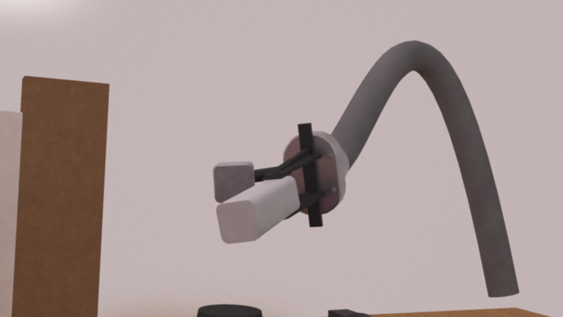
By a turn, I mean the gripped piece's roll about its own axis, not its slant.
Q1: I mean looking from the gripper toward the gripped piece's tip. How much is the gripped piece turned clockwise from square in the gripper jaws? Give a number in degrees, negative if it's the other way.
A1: 4.1
